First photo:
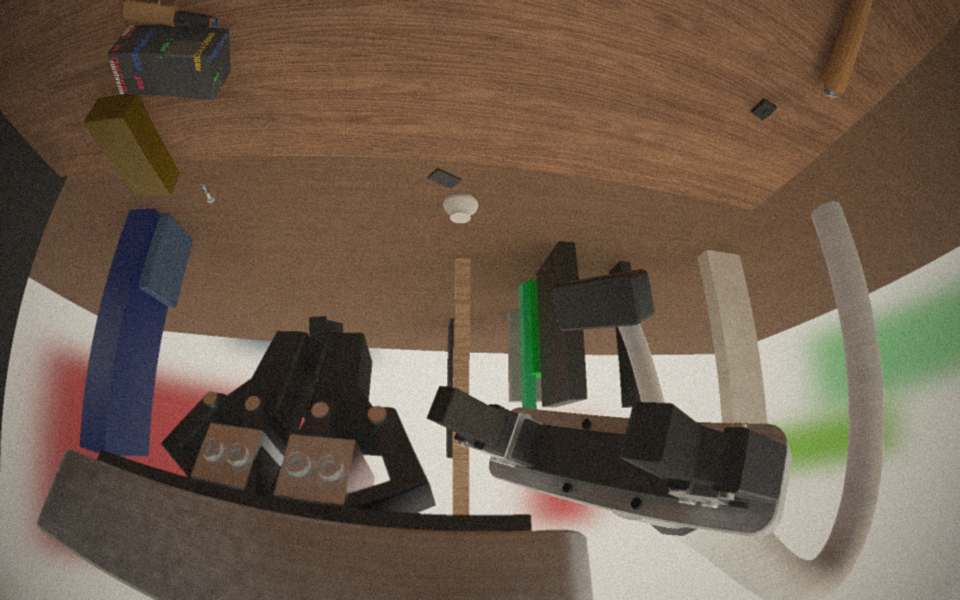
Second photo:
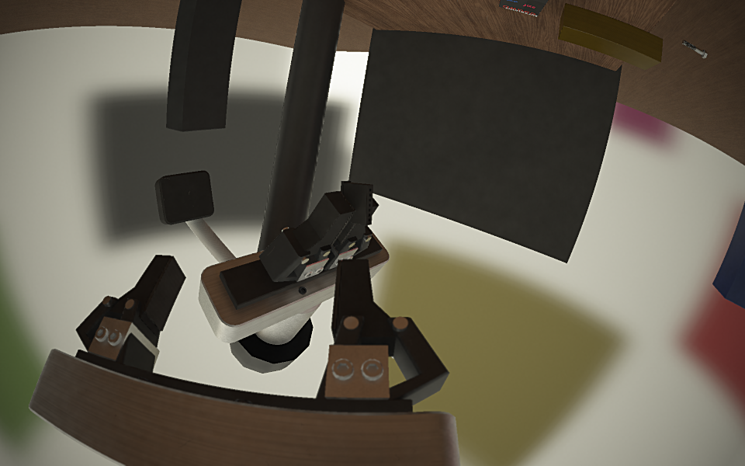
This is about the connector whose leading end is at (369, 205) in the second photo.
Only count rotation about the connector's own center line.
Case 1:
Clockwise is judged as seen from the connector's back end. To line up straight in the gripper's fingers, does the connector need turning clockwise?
Yes
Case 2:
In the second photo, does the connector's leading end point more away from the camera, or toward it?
Toward
